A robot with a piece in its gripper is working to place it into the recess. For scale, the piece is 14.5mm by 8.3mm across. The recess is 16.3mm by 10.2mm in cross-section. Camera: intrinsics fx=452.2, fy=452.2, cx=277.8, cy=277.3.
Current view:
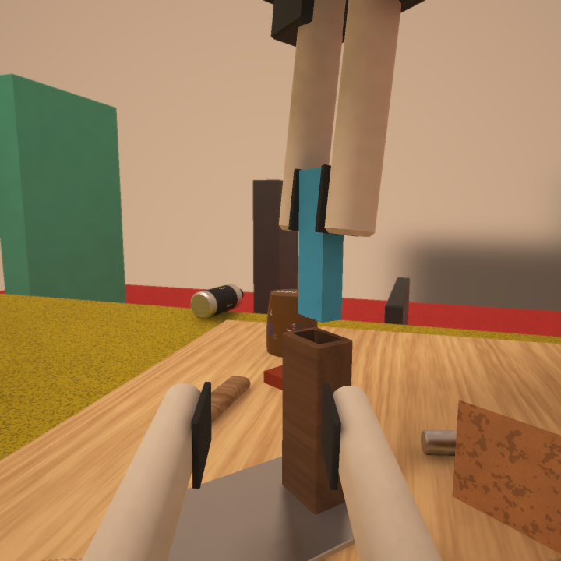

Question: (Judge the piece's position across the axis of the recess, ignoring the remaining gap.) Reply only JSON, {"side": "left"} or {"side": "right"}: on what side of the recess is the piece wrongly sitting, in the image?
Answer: {"side": "right"}
